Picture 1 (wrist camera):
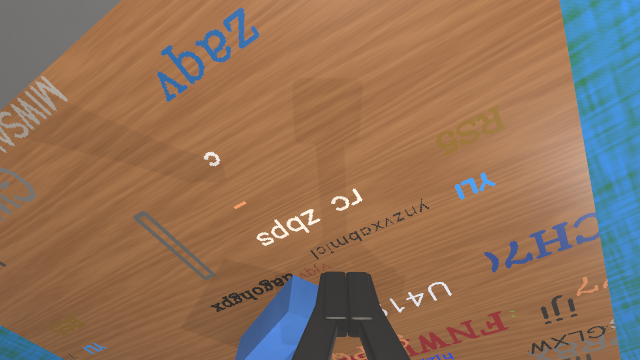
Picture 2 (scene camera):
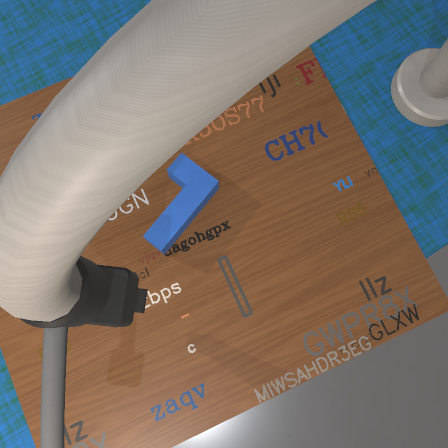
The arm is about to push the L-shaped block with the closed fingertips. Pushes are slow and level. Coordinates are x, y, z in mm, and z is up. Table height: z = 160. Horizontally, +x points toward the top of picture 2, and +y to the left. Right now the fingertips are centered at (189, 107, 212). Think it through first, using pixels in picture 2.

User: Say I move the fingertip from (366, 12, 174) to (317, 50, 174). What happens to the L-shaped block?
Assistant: Center of mass: (182, 202)
Path: (215, 141) to (180, 183)
Looking along the push, its line passes 16 mm right of the center of mass.
Pushing on the right turns it counterclockwise.
Answer: It slides, and turns counterclockwise by about 25° (seen from above).
